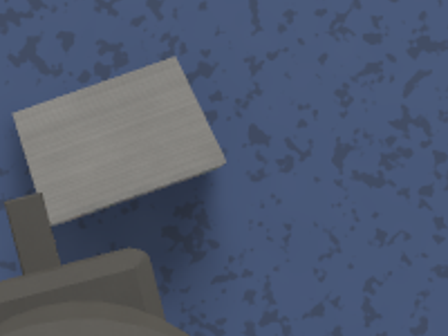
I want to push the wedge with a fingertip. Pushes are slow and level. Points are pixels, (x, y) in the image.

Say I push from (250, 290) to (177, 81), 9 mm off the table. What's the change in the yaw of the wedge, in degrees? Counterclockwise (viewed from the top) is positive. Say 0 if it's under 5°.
59

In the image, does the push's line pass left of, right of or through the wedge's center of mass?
Right of it

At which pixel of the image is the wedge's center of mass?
(120, 156)
